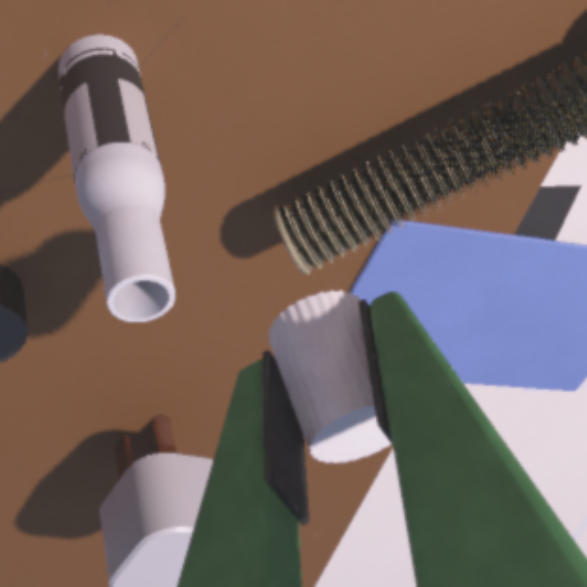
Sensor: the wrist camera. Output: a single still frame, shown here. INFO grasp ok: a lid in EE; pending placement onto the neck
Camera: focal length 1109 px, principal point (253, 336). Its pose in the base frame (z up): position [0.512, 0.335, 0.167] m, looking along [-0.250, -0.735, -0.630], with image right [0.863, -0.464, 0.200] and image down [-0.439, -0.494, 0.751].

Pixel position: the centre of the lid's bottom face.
(316, 323)
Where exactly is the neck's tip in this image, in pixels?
(141, 300)
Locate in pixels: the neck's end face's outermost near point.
(133, 277)
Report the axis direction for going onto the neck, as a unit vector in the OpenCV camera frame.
[-0.20, -0.75, 0.63]
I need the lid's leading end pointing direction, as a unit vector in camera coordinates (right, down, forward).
[-0.29, -0.80, 0.53]
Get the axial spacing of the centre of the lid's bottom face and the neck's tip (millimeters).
2.7 mm
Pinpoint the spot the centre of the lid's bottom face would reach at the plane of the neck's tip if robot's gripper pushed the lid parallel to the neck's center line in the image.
(312, 310)
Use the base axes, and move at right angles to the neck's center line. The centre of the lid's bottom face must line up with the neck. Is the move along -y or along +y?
+y
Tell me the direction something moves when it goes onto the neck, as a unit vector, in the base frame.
[0.00, 0.00, -1.00]
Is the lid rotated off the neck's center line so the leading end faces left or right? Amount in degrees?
left, 4 degrees
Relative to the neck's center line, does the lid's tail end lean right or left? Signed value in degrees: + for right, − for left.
4
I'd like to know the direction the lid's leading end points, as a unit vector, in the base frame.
[-0.03, 0.14, -0.99]
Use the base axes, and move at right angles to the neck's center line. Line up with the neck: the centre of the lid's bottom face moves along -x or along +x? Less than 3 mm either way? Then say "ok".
-x
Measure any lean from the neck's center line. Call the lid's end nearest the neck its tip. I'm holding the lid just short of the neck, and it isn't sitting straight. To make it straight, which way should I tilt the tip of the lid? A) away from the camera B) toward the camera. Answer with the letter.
A
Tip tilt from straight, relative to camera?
7° toward the camera.
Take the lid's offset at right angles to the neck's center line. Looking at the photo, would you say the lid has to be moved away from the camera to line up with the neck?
No
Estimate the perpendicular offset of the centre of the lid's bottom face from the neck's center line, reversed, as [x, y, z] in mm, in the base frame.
[-19.4, 20.0, 0.0]
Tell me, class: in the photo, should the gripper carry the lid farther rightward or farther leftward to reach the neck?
It should carry it farther leftward.
